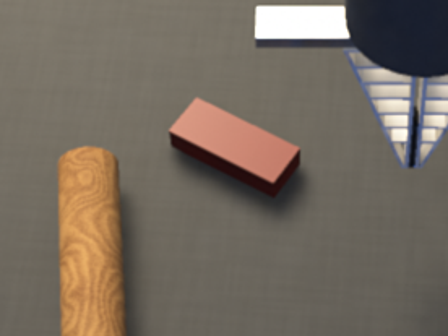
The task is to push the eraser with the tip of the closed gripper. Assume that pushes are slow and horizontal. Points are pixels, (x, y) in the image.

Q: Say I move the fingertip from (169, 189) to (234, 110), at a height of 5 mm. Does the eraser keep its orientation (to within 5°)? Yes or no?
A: No
